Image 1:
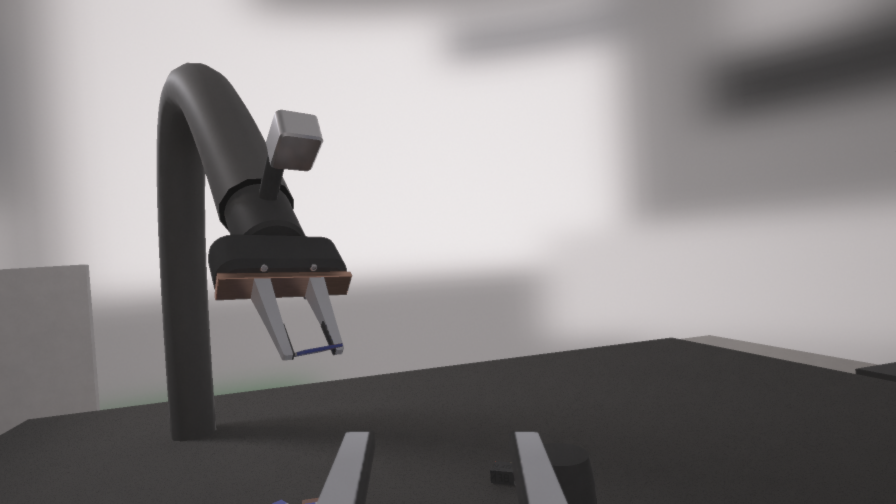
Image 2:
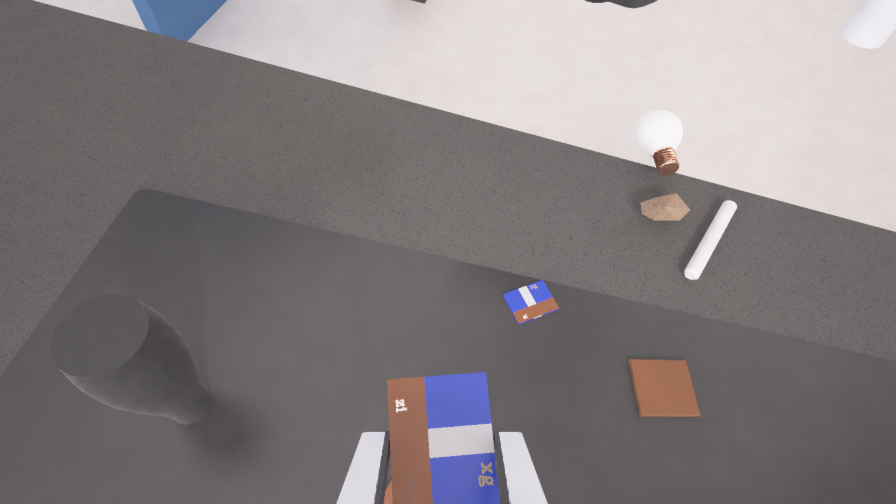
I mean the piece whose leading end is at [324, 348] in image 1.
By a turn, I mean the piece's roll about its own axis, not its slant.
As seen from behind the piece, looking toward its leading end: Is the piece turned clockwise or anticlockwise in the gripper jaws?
Clockwise

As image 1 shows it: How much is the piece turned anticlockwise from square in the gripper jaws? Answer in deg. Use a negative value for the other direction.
+4

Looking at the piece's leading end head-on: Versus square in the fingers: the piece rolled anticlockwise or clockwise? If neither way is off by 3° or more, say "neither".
Anticlockwise

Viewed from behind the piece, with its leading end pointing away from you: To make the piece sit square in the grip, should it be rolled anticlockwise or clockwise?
Anticlockwise
